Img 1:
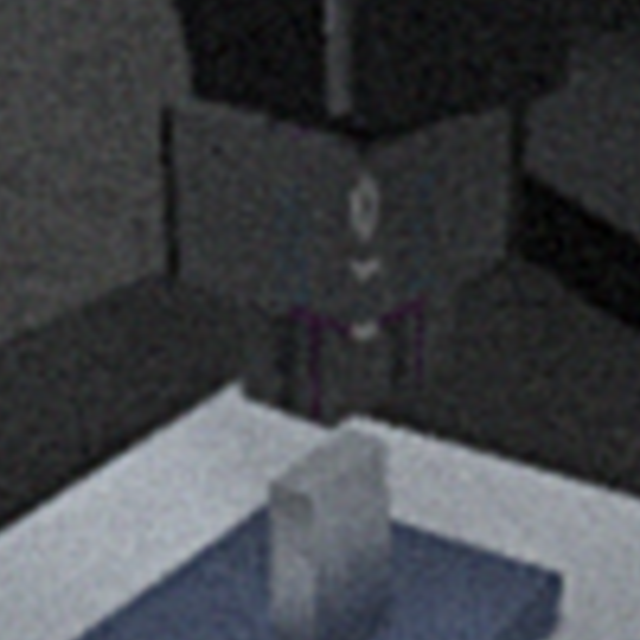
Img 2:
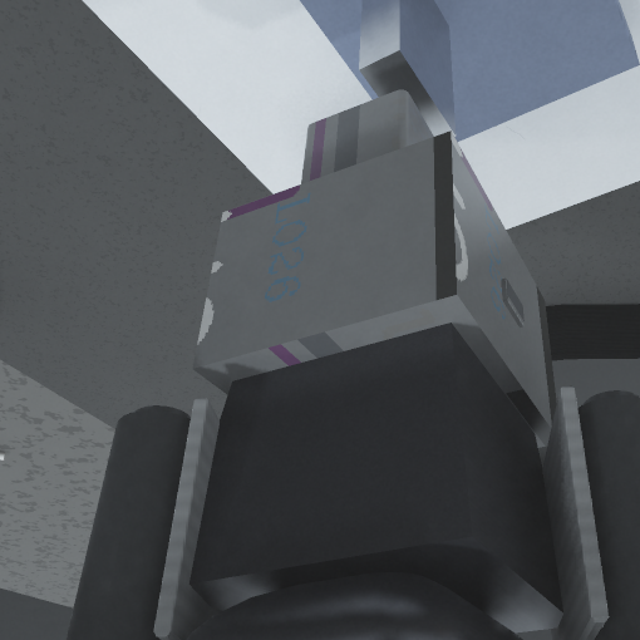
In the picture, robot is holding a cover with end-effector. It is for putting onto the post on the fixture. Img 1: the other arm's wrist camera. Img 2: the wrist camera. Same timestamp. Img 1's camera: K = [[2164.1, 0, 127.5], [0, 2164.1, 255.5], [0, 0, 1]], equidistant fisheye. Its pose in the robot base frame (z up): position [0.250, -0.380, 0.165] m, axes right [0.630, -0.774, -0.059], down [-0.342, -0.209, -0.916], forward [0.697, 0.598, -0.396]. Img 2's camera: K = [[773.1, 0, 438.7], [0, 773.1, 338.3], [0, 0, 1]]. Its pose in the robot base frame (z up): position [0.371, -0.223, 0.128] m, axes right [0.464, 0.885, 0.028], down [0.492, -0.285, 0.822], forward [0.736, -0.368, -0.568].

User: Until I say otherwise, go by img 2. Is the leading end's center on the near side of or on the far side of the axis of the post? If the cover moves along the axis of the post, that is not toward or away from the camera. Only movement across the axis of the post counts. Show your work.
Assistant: Img 2: leading end at [398, 172], post at [409, 104]
Img 1: leading end at [347, 377], post at [329, 460]
Let g be the gap along the axis, d the offset away from img 2's camera, and s the offset to the right in img 2
s ≈ -1.5 mm
In img 2 it looks 8.2 mm out along the axis: 0.62 g + 0.78 d + 0.01 s = 8.2
In img 1 it looks 2.2 mm across the axis (right is positive): 0.9 d - 0.43 s = 2.2
Solving: g = 11.1 mm, d = 1.7 mm
Answer: Far side

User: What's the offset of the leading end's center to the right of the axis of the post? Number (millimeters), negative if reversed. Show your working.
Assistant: Leading end at [398, 172], post at [409, 104]
Gap along the axis ≈ 11.0 mm
Pushed straight on, it lands at [398, 115]
Its miss has a component of 11.4 px left
Scale that way ≈ 7.46 px/mm
Offset = 11.4 / 7.46 = 1.5 mm
Answer: -1.5

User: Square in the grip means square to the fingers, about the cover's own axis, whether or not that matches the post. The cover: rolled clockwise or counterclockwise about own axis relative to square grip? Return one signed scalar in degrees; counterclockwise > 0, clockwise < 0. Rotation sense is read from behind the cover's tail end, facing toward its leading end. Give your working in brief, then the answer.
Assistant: Across its leading end, its midline runs from [352, 188] to [446, 155]
Square in the fingers, that would run from [345, 173] to [450, 170]
So it's rolled about 23° counterclockwise
Answer: 23

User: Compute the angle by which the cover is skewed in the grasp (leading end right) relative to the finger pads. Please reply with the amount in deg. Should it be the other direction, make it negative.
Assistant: 1

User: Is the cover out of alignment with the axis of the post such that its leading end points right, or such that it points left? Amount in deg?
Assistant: 1 degree right

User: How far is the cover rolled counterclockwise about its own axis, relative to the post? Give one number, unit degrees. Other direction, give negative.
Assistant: -4

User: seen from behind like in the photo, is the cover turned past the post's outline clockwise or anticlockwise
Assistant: clockwise

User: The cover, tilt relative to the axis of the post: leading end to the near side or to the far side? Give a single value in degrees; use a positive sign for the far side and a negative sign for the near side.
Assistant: 0
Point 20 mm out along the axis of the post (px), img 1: [326, 303]
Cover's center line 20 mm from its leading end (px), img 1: [347, 213]
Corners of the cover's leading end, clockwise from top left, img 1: [237, 398], [362, 326], [454, 356], [331, 433]
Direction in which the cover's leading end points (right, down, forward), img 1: [0.05, 0.91, 0.40]
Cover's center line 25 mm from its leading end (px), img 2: [394, 334]
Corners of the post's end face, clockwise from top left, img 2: [358, 69], [399, 49], [455, 136], [418, 152]
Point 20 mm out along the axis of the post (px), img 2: [410, 214]
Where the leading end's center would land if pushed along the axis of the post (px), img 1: [349, 463]

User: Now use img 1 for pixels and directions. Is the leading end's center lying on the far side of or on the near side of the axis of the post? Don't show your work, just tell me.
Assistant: Near side
